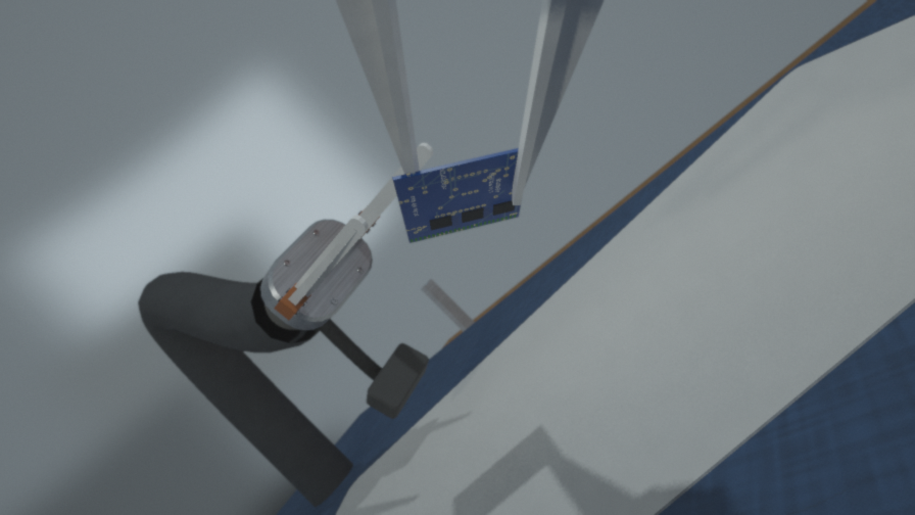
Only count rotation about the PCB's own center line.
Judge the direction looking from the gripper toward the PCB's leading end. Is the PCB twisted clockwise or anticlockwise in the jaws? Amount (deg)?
anticlockwise, 15°

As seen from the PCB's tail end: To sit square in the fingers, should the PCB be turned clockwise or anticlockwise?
clockwise

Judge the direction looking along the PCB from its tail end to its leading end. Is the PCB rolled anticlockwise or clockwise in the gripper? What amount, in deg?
anticlockwise, 15°
